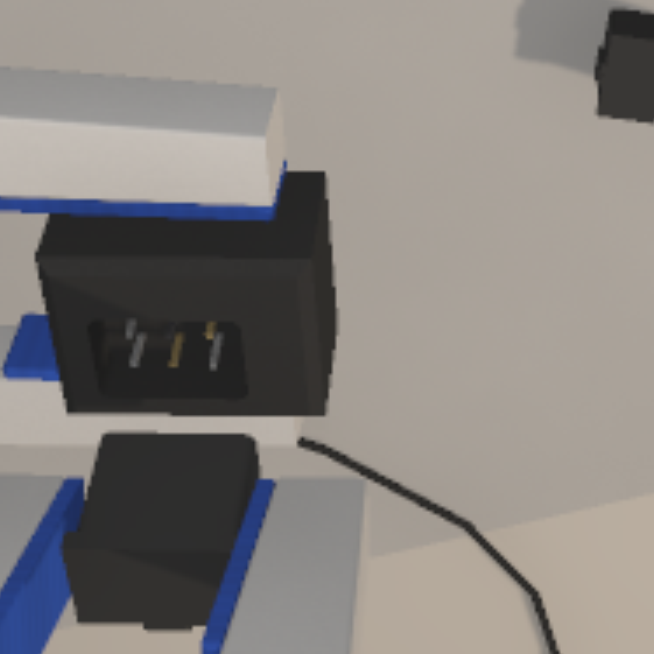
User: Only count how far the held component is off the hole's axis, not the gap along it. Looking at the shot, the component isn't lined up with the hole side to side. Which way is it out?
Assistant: Right

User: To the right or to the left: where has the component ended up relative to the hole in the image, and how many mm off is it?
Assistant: To the right, 4 mm

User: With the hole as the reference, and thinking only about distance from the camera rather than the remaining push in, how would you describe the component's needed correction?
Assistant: Closer to the camera

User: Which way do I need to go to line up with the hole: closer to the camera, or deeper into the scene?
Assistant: Closer to the camera.

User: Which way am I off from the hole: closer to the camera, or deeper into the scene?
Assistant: Deeper into the scene.
